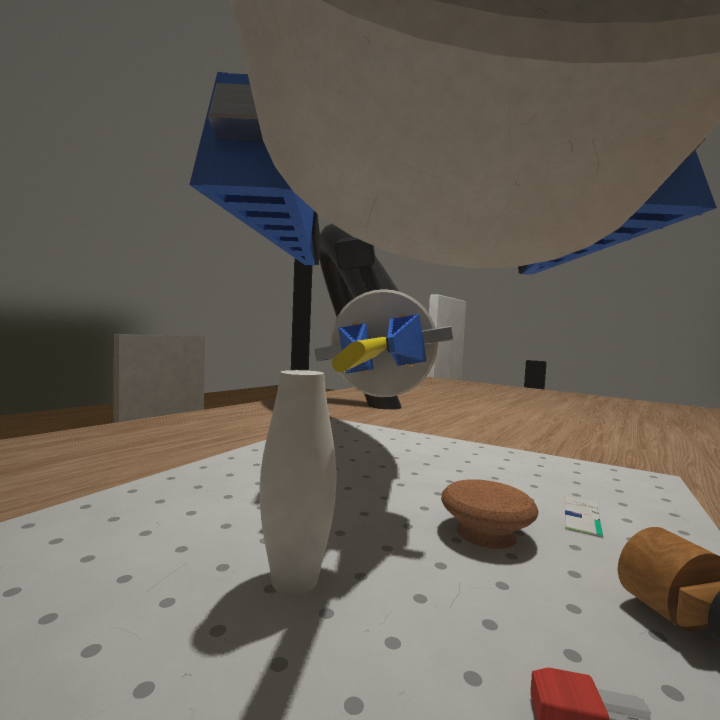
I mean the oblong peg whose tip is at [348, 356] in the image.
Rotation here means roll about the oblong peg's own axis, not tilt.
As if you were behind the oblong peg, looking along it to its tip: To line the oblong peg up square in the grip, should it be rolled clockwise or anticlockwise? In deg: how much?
anticlockwise, 30°
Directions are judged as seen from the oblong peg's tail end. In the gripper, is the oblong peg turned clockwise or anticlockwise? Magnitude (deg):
clockwise, 30°
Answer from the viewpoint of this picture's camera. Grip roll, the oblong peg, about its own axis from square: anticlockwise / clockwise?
anticlockwise
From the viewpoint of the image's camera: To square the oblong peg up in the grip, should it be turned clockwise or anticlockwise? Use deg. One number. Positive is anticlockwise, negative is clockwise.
-30
